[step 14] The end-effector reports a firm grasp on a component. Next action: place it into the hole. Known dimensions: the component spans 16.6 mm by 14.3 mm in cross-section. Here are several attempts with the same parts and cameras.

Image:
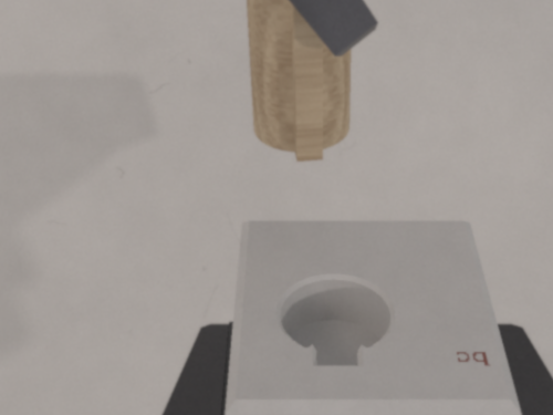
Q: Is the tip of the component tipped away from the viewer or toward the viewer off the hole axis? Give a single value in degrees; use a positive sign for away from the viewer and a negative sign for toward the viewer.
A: 1
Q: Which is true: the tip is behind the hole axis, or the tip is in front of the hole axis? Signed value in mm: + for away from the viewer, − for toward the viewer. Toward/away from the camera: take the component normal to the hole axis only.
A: 16.9
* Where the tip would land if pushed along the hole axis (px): (301, 241)
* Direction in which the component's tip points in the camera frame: [0.02, 0.80, 0.59]

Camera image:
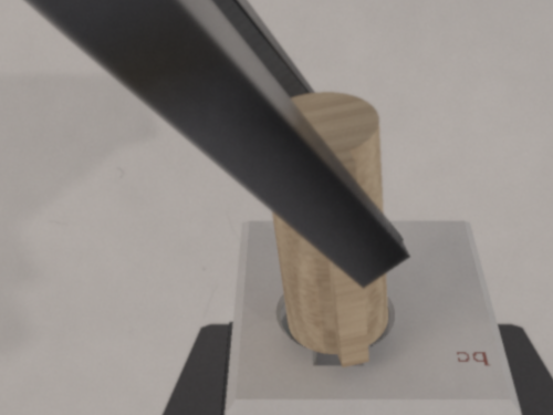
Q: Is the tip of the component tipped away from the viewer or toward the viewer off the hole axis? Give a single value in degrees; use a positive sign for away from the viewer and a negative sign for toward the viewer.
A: 3
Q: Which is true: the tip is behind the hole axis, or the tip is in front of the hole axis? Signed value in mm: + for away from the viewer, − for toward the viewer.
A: -3.9
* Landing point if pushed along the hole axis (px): (337, 330)
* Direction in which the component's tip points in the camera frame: [0.10, 0.78, 0.62]

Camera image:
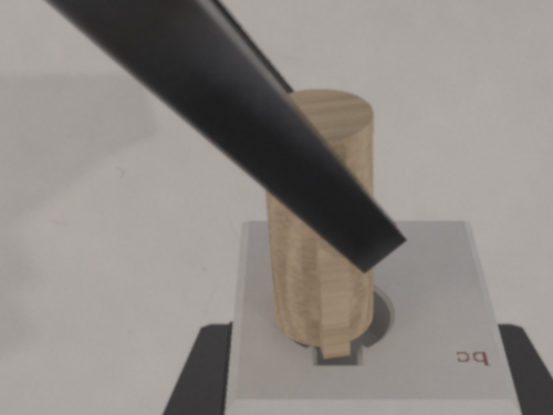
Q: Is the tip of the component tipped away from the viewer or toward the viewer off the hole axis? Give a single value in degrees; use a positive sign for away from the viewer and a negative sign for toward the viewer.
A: -1
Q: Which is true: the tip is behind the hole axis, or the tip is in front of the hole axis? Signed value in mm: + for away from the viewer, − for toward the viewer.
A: -1.2
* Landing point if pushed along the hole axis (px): (323, 316)
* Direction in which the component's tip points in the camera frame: [0.05, 0.83, 0.56]

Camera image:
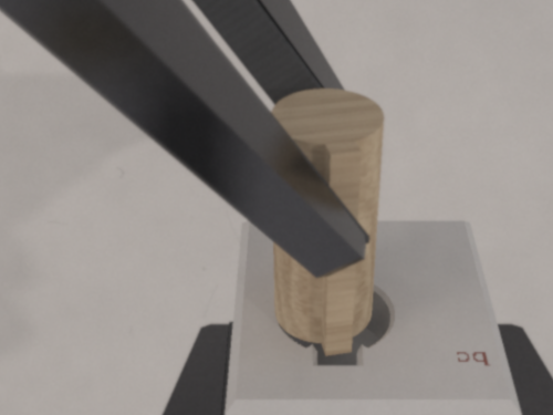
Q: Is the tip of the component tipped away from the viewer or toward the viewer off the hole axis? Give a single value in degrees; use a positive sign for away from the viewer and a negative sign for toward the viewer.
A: 0
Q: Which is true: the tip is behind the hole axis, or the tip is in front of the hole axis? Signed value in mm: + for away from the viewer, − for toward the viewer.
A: 0.0
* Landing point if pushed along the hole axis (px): (323, 311)
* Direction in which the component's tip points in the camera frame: [0.00, 0.81, 0.58]

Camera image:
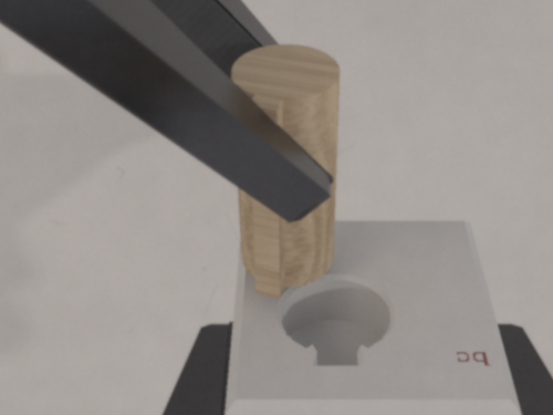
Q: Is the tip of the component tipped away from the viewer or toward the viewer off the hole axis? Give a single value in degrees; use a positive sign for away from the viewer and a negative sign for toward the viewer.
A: 4
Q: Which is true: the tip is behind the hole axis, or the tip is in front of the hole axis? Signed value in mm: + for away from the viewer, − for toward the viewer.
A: 10.0
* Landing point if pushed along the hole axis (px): (287, 268)
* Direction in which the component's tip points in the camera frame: [0.00, 0.77, 0.63]

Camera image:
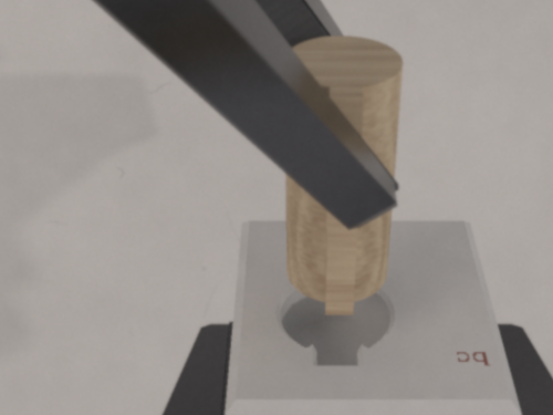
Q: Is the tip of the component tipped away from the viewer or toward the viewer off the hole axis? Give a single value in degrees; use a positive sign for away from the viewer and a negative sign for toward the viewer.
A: 0
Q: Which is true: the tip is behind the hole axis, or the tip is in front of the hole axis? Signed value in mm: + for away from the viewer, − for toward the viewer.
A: 0.0
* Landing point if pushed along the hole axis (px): (335, 311)
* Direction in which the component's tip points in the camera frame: [0.00, 0.81, 0.58]

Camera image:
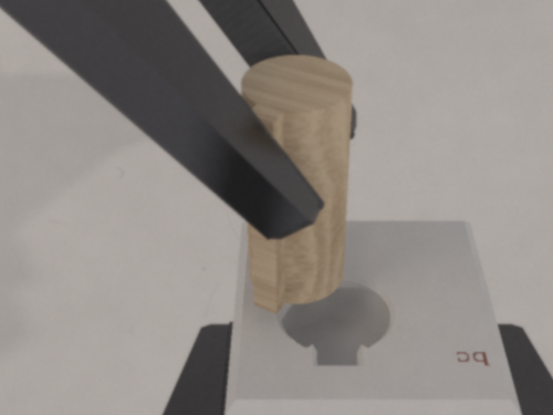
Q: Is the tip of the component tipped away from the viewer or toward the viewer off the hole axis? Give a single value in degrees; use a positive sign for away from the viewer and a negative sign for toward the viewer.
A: 3
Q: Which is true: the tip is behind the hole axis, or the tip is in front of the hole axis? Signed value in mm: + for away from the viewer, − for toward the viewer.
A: 5.8
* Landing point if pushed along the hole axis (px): (296, 285)
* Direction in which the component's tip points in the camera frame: [0.00, 0.78, 0.63]

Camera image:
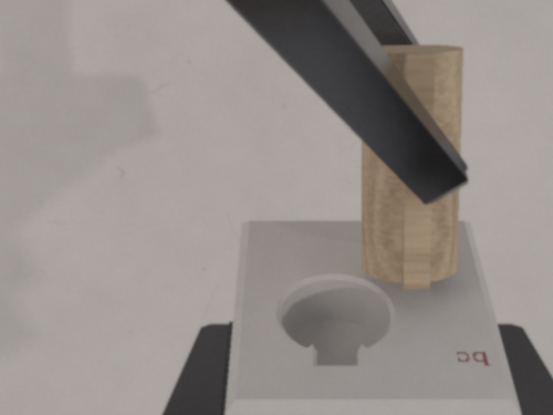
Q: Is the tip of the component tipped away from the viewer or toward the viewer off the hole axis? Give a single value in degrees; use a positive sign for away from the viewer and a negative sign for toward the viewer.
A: -20
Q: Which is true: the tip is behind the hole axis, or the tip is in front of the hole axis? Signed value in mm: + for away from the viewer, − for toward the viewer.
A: 7.7
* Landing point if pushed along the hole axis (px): (407, 283)
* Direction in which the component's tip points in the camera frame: [0.02, 0.96, 0.26]
